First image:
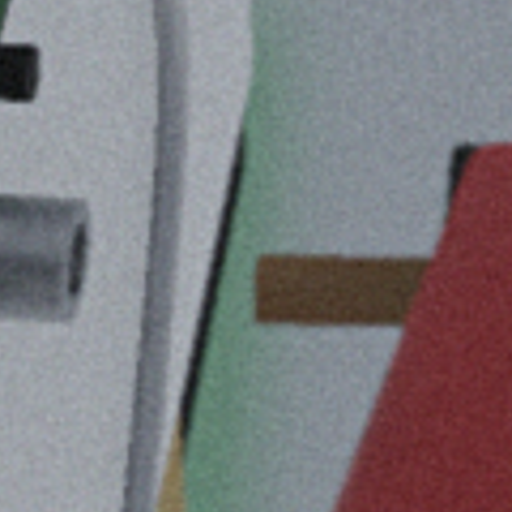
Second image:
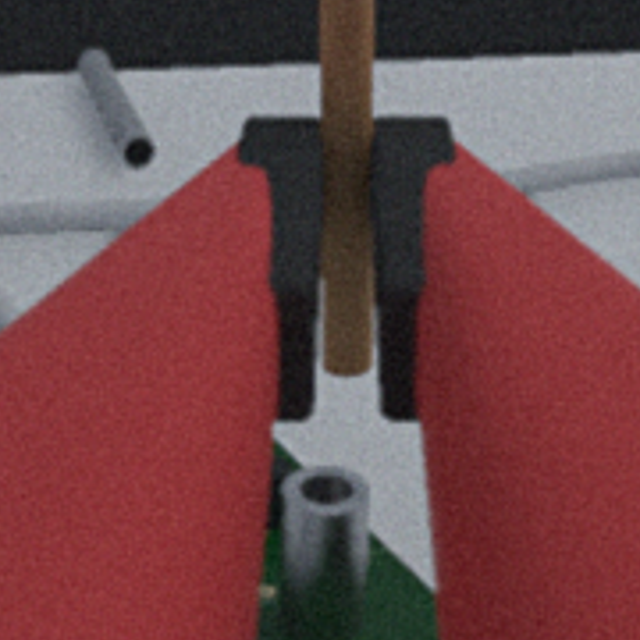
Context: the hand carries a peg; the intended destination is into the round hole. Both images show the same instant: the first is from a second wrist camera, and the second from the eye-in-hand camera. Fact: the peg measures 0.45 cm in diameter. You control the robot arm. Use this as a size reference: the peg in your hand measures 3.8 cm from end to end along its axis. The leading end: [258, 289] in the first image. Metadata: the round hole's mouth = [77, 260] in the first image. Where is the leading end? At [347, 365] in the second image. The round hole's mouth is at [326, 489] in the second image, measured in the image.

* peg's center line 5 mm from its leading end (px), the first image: [334, 290]
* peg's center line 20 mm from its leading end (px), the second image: [346, 147]
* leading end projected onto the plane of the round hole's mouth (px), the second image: [341, 490]
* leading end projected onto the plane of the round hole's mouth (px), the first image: [77, 279]

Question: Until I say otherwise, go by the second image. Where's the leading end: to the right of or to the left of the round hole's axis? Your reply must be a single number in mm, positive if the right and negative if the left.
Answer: 1

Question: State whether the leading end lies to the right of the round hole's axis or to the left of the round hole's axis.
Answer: right

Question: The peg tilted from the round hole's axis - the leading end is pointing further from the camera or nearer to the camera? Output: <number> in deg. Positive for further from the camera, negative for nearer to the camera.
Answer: 0.2

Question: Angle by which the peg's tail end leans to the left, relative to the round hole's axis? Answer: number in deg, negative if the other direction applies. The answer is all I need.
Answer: 2.4

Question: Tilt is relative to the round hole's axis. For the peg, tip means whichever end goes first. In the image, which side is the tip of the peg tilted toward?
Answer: Right

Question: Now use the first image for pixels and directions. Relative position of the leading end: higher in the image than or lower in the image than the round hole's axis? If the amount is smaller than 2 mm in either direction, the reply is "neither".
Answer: neither

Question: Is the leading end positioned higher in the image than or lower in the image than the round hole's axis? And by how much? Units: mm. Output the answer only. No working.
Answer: 1 mm lower
